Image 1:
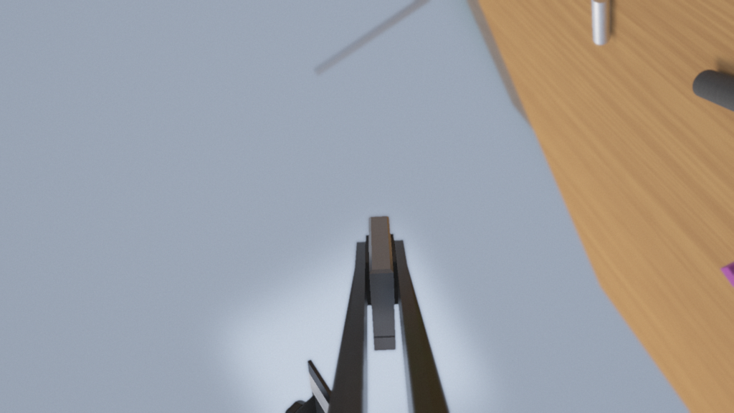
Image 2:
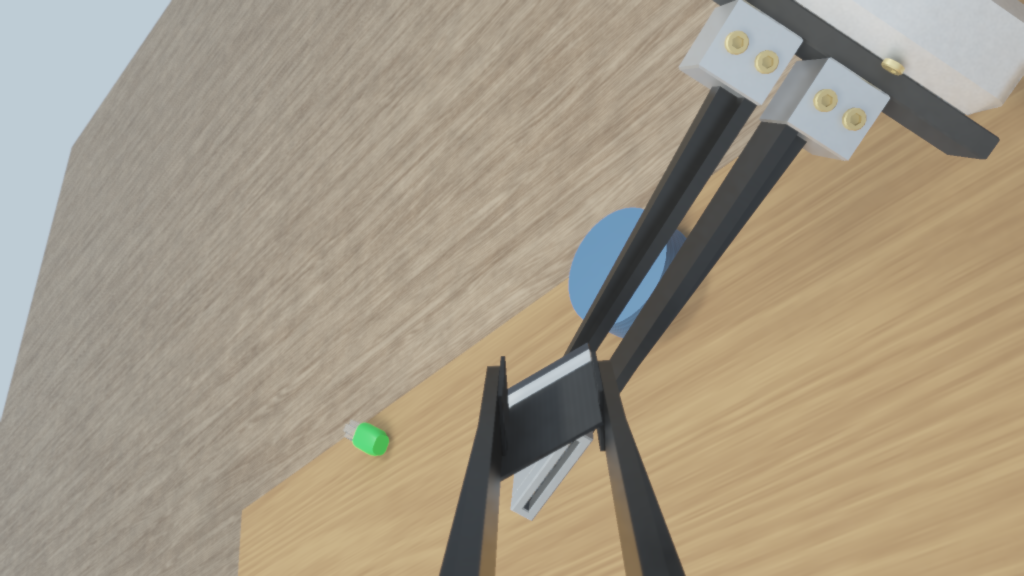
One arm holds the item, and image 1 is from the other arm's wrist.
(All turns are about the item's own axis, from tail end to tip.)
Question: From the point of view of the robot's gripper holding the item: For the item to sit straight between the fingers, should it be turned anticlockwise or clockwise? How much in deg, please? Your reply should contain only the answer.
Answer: clockwise, 29°
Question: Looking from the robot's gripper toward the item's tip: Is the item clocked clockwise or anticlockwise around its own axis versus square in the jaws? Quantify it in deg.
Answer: anticlockwise, 29°
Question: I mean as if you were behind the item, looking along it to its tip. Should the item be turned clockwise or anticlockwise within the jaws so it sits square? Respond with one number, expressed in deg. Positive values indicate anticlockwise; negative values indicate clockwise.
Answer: -29
